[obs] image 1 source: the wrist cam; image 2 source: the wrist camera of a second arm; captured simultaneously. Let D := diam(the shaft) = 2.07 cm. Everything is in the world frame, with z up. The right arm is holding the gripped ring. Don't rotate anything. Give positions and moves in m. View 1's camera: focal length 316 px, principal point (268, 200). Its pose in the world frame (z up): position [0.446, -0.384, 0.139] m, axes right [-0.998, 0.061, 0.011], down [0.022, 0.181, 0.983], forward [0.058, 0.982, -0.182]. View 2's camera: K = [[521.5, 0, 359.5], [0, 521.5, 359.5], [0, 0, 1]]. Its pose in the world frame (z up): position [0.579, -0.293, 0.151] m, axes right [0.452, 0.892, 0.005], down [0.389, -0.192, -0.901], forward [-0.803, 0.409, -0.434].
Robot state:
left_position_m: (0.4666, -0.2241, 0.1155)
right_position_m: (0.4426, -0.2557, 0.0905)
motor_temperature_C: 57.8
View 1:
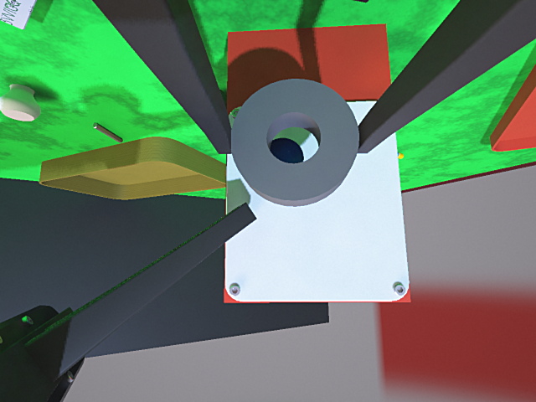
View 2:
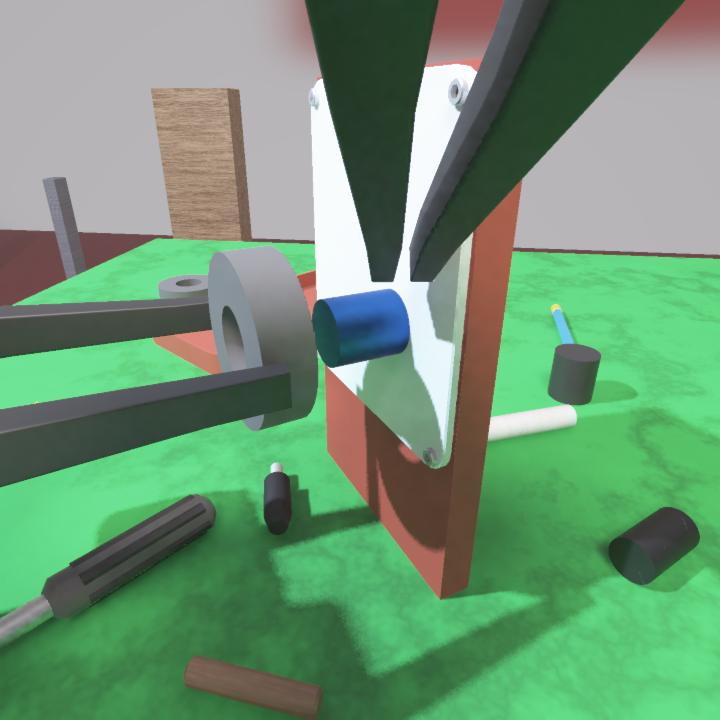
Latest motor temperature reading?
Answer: 57.8 C
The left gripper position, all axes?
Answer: (0.4666, -0.2241, 0.1155)
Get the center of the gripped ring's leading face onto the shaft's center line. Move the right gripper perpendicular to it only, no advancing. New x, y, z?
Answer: (0.4480, -0.2557, 0.0903)
